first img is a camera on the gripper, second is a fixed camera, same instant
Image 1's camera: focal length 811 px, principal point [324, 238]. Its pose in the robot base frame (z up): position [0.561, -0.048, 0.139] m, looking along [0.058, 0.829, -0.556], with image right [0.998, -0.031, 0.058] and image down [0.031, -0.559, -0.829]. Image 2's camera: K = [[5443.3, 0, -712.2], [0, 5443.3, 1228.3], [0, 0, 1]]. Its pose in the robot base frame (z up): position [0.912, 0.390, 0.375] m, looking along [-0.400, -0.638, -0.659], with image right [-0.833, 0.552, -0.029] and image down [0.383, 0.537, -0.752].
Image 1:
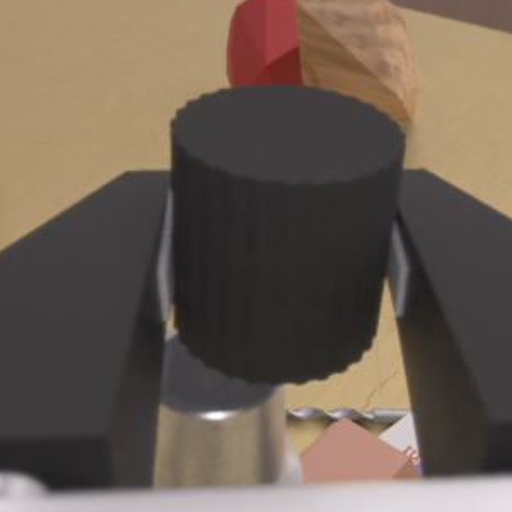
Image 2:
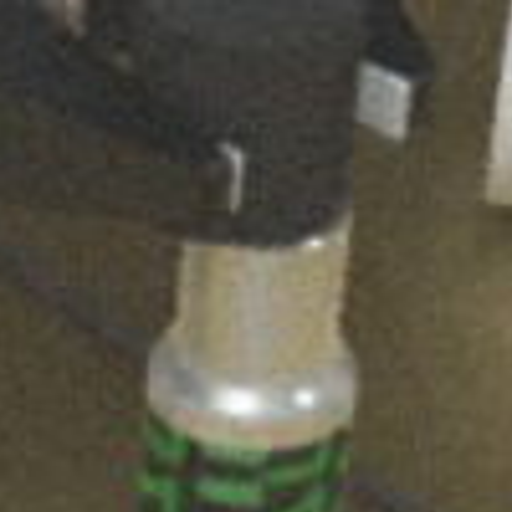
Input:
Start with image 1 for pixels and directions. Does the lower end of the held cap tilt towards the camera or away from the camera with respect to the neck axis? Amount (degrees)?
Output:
2° towards
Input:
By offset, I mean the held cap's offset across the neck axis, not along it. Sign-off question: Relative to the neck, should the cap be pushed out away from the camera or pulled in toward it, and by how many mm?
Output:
In toward the camera, 1.4 mm
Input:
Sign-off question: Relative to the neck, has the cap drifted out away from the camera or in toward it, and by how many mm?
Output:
Out away from the camera, 1.4 mm
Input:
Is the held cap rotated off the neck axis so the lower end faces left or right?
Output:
left
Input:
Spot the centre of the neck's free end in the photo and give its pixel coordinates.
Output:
[214, 362]
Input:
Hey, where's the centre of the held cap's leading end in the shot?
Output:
[276, 316]
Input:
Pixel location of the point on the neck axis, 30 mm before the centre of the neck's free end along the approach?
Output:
[209, 127]
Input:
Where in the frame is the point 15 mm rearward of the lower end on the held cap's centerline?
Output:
[284, 202]
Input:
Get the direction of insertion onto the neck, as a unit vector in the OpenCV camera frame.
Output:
[-0.06, 0.83, 0.56]
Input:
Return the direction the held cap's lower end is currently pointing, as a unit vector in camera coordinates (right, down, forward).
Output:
[-0.09, 0.84, 0.53]
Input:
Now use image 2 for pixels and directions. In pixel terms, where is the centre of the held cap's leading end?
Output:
[234, 186]
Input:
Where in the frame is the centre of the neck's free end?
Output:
[269, 206]
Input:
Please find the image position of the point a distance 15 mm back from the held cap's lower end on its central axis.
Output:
[246, 60]
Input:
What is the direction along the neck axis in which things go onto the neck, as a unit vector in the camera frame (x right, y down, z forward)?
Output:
[0.03, 0.75, 0.66]
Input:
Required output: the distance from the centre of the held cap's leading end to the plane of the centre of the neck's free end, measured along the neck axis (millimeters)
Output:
5.6
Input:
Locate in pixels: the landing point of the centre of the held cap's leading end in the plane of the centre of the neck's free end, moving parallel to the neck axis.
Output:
[230, 233]
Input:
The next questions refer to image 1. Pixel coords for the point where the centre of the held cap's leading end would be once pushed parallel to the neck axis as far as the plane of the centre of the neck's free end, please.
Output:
[275, 353]
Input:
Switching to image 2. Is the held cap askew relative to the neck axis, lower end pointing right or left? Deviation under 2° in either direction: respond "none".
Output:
none
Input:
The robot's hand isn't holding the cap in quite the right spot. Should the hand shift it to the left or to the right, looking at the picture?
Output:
It should shift it to the right.
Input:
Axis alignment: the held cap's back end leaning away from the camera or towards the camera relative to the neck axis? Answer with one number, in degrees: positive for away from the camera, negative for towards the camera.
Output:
-2
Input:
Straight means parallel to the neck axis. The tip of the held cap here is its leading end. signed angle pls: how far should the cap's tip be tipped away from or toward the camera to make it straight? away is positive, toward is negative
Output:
-2°
